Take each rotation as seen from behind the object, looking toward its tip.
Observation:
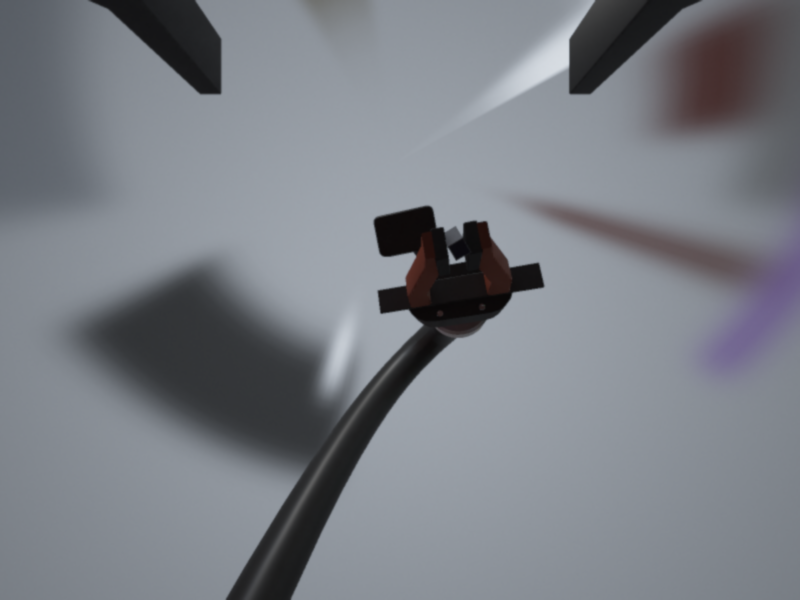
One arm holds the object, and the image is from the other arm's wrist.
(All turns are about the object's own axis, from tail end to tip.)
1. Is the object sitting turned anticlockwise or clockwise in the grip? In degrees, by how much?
Clockwise, 21°
